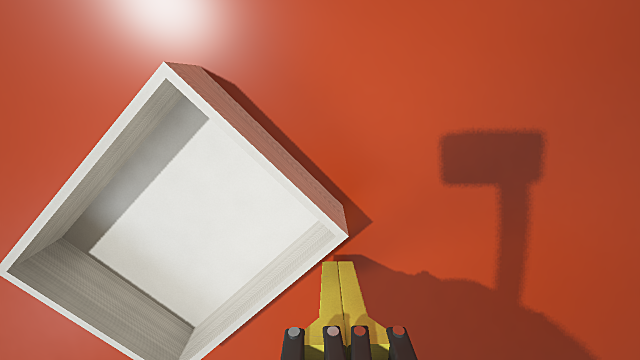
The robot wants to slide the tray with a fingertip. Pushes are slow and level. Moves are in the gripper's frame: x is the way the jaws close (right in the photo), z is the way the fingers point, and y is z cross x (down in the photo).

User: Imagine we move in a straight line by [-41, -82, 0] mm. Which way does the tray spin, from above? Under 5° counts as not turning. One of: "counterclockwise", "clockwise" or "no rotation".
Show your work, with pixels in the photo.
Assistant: The push goes from [337, 279] to [251, 134].
In the photo, it goes mostly up.
The center of mass is at [189, 230].
The push's line passes right of the center of mass.
Pushing up, right of the center of mass, turns it counterclockwise.
Answer: counterclockwise
